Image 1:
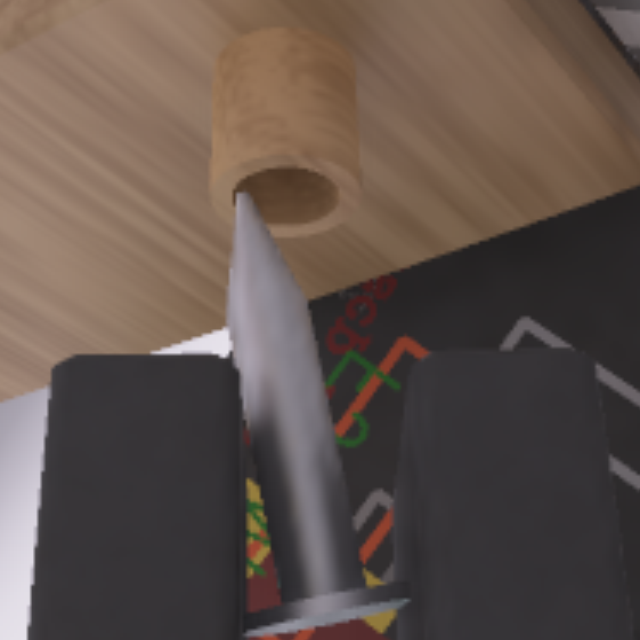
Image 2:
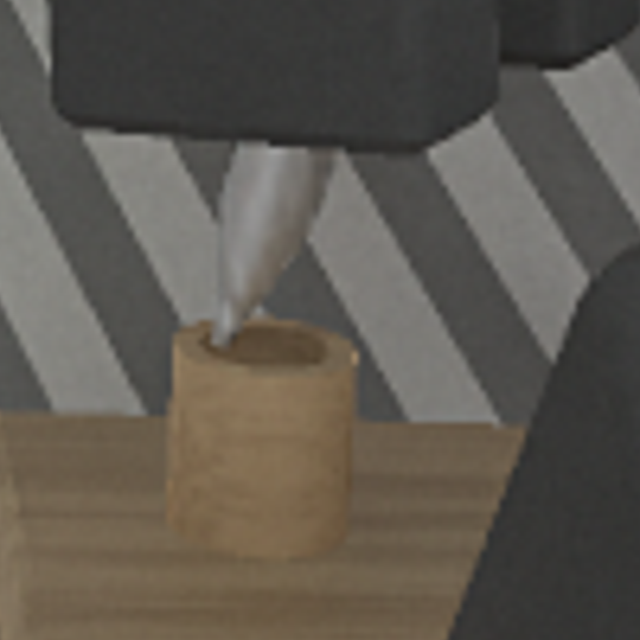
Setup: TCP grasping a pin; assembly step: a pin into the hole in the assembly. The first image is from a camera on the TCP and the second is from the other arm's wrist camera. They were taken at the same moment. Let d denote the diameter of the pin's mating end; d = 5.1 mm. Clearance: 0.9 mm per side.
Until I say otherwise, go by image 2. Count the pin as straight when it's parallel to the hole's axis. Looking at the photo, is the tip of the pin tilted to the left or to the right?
To the left.
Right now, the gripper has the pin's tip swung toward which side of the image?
Left
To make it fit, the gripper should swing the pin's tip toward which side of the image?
Right
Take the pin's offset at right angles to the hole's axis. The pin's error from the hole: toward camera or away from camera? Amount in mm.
Toward camera, 2 mm.
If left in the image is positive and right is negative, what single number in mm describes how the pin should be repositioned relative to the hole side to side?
-2 mm
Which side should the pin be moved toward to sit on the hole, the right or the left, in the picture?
right
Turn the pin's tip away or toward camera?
away
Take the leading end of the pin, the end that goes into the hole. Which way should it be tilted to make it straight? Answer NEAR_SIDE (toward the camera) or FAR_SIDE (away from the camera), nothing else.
FAR_SIDE
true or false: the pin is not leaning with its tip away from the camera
true
